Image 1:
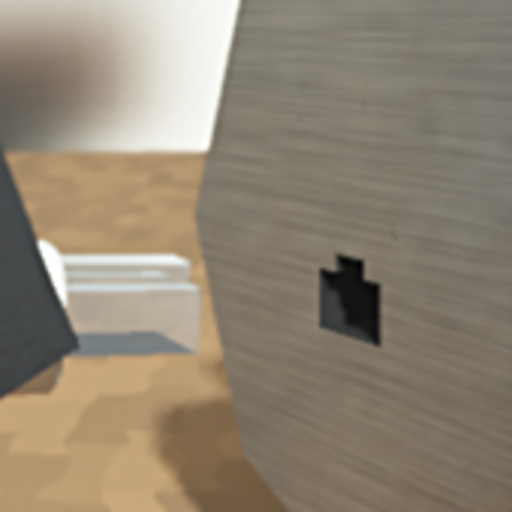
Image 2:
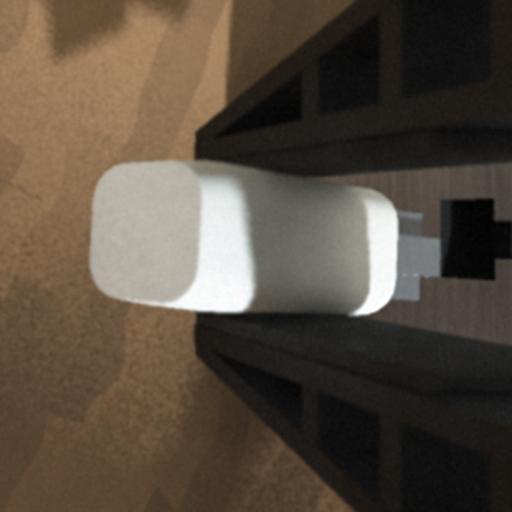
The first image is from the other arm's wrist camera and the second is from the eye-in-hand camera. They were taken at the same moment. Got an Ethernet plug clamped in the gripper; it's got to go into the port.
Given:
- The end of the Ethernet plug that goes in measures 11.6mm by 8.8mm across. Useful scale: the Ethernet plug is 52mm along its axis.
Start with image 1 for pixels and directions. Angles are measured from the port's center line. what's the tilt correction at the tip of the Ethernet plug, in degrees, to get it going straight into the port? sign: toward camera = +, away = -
-5°
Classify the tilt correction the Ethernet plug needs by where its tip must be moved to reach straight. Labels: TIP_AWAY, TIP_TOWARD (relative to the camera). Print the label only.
TIP_AWAY
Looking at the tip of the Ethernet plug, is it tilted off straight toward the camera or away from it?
Toward
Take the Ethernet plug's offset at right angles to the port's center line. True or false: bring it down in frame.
True
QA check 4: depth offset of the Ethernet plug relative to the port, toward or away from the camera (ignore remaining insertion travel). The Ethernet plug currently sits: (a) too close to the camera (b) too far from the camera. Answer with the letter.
a
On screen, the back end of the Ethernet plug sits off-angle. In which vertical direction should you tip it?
Down
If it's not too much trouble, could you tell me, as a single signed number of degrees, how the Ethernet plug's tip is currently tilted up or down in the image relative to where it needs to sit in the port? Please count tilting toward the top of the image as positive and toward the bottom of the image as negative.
-6°
